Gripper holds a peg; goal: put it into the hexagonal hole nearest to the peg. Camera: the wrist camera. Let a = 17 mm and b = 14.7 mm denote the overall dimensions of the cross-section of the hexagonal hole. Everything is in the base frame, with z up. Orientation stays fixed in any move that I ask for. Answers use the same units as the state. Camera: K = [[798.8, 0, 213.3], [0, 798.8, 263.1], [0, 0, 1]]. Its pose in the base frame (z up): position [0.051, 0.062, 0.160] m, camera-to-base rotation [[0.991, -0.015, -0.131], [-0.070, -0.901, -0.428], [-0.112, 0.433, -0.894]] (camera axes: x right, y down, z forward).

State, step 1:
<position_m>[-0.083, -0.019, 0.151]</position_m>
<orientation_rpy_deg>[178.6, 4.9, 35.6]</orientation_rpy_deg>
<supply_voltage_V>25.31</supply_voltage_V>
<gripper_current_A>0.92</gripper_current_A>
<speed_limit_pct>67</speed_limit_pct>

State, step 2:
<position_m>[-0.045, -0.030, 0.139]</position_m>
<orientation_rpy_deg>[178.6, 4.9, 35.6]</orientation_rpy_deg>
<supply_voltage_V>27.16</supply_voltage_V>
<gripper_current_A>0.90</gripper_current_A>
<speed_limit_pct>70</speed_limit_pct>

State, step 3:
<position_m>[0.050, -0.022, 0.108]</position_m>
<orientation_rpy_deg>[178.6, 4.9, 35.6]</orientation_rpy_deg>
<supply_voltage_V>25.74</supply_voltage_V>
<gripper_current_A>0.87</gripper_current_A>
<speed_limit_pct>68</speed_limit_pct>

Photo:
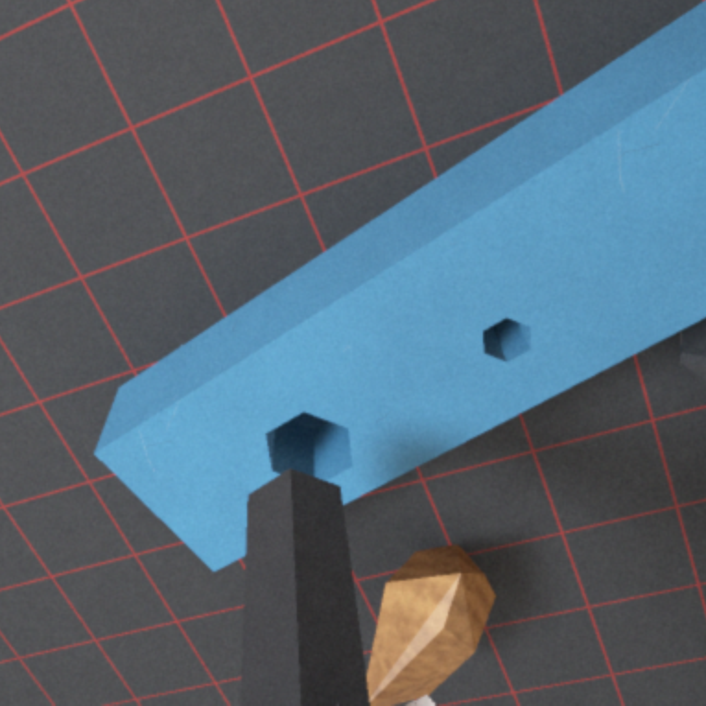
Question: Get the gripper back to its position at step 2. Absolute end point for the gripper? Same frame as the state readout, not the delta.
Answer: [-0.045, -0.030, 0.139]
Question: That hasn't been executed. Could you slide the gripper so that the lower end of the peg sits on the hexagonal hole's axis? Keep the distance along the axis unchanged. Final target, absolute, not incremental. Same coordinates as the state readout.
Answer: [0.052, -0.027, 0.108]
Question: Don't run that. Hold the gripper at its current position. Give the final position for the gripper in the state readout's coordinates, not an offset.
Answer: [0.050, -0.022, 0.108]
